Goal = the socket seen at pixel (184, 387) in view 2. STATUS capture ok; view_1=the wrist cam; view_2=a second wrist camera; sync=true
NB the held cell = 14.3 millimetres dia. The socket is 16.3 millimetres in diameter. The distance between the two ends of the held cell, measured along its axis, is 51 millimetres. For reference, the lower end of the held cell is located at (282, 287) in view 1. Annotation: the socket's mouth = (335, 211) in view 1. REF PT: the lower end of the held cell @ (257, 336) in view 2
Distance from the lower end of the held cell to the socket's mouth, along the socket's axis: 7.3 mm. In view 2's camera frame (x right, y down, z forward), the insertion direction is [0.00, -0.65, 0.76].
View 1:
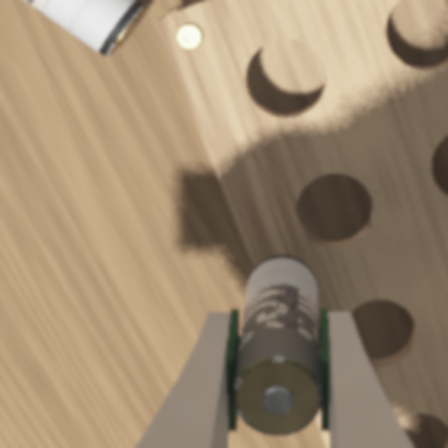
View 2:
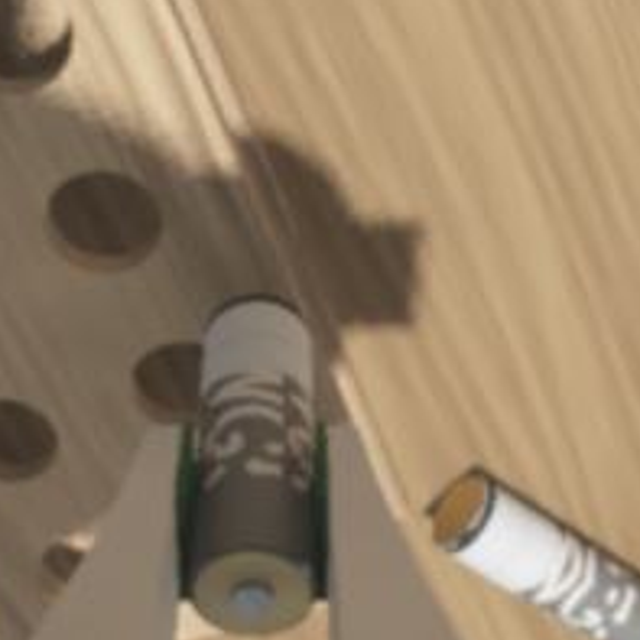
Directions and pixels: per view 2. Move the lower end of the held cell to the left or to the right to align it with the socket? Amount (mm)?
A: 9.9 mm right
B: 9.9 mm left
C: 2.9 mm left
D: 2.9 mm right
B
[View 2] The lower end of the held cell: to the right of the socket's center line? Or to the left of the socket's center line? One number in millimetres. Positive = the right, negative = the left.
9.9
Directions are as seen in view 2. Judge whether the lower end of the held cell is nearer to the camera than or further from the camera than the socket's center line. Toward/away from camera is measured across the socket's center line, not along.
Nearer
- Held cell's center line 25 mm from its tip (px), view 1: (280, 335)
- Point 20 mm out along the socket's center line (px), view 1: (338, 240)
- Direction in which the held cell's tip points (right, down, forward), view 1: [0.00, -0.41, 0.91]
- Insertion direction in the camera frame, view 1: [0.00, -0.41, 0.91]
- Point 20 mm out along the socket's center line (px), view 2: (177, 475)
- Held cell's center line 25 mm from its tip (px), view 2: (255, 451)
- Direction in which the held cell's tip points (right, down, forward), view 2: [0.00, -0.65, 0.76]
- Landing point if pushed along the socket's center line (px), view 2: (258, 306)
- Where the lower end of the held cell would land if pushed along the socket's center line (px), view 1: (282, 274)
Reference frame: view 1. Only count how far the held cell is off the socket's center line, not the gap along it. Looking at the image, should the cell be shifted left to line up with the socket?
No
